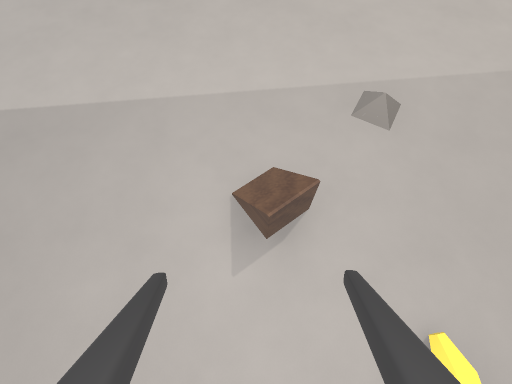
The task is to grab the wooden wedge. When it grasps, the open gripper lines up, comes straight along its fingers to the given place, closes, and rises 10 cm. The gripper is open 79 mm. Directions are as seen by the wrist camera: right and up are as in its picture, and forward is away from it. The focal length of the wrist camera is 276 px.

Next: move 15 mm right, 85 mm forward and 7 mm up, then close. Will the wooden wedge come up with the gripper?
No.
